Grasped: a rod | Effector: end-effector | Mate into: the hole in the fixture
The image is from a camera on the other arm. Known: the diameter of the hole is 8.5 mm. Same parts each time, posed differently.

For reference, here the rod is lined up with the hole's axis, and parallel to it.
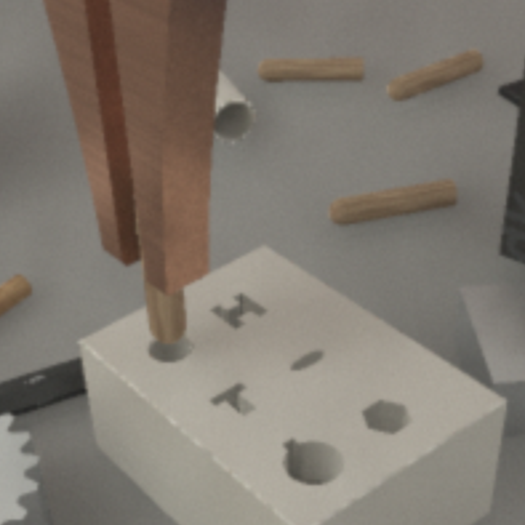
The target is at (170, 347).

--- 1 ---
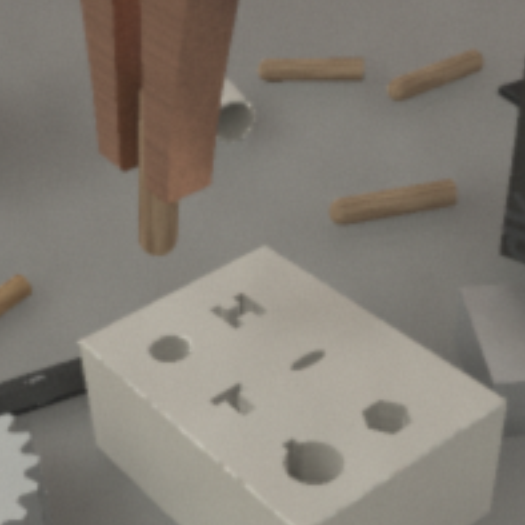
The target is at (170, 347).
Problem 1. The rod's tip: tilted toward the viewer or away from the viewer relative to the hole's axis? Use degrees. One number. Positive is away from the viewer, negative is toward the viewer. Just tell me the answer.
4.1
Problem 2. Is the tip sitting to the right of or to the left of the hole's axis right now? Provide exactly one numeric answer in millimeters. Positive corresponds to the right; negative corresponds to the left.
-1
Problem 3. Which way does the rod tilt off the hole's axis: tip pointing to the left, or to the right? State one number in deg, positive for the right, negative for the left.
-5.9

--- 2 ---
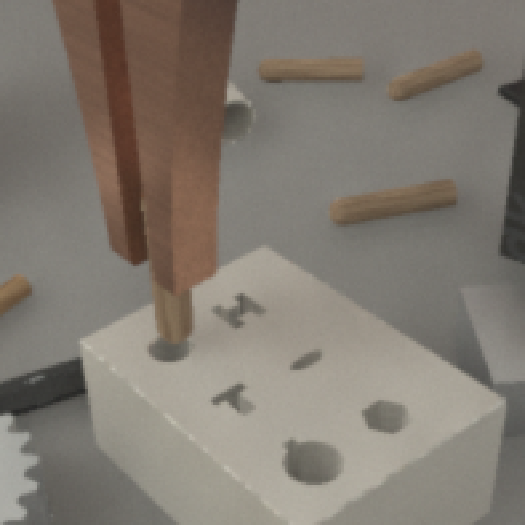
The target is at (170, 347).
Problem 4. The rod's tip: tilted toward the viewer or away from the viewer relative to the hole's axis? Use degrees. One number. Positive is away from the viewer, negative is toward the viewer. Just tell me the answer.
0.5
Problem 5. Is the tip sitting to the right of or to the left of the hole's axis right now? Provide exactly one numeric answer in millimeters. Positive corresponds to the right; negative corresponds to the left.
1
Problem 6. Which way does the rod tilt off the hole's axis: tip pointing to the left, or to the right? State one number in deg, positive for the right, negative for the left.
-0.1

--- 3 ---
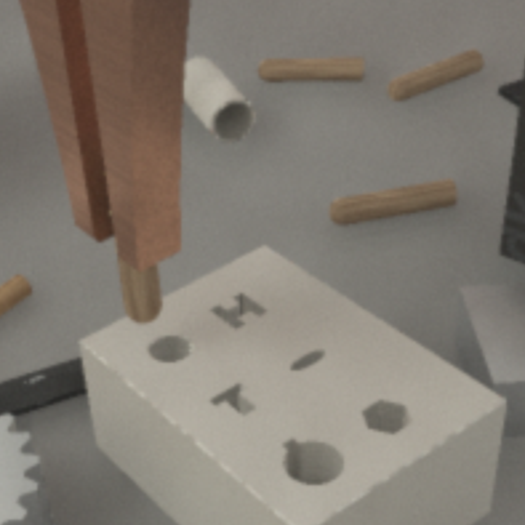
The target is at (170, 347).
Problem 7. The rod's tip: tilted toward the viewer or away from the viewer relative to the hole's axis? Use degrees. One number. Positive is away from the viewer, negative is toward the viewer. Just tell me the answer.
-1.9
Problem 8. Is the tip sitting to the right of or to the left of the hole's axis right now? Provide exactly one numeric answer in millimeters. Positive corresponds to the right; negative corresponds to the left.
-4
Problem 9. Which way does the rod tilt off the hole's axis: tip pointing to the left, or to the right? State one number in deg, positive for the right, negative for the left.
0.1

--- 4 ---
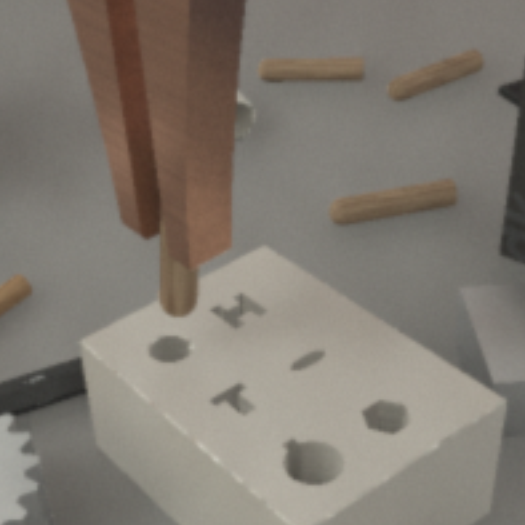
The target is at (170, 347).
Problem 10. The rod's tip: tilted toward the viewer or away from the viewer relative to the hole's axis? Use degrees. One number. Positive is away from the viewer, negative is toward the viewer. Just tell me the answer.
2.0
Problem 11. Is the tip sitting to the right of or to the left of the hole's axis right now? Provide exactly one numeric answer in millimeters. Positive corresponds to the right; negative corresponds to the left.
2
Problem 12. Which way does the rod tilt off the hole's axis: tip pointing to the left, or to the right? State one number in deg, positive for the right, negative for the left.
-5.7

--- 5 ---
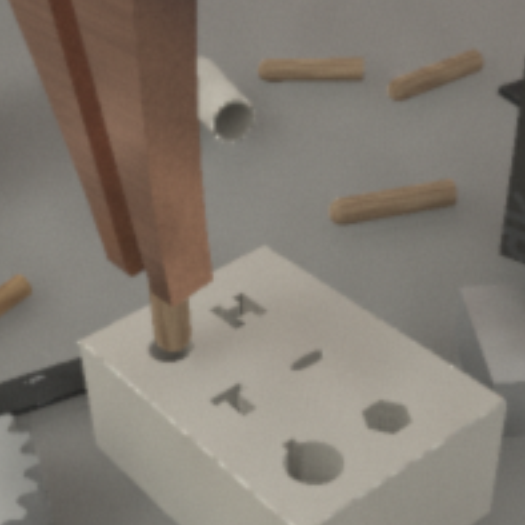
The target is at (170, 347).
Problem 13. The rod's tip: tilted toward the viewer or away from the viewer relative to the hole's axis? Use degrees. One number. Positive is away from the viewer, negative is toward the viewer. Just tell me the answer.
0.3
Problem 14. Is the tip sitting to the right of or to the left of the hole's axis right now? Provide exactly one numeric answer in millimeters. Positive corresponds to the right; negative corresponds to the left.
1
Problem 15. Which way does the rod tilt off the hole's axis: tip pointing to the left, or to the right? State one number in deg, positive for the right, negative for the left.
-0.2

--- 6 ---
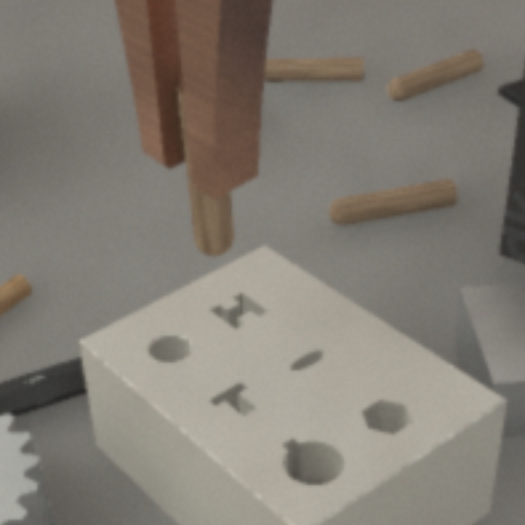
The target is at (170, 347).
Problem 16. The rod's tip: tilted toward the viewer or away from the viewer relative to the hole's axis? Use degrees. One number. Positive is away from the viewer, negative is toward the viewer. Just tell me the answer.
-0.5
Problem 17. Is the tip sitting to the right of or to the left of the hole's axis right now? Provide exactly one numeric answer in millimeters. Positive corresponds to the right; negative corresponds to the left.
10
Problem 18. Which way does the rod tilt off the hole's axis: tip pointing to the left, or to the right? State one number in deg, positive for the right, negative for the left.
1.4
